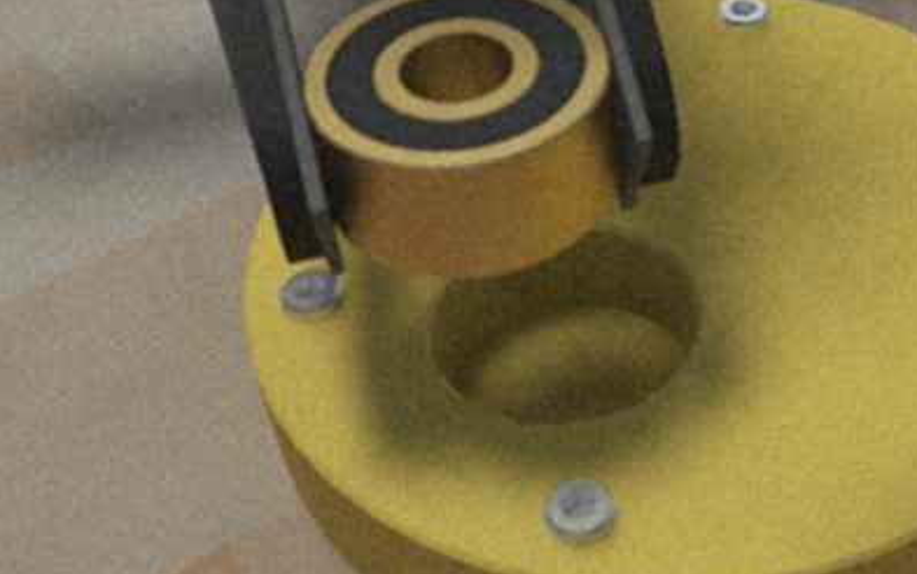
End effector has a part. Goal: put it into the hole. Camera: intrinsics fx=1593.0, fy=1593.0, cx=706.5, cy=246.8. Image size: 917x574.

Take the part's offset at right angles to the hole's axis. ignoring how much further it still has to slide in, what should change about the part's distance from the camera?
make it farther

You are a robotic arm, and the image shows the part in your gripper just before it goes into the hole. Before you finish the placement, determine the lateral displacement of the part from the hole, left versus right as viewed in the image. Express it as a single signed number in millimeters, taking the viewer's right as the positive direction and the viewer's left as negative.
-7.1 mm

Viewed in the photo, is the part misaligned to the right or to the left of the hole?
Left

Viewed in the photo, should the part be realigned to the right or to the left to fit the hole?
Right
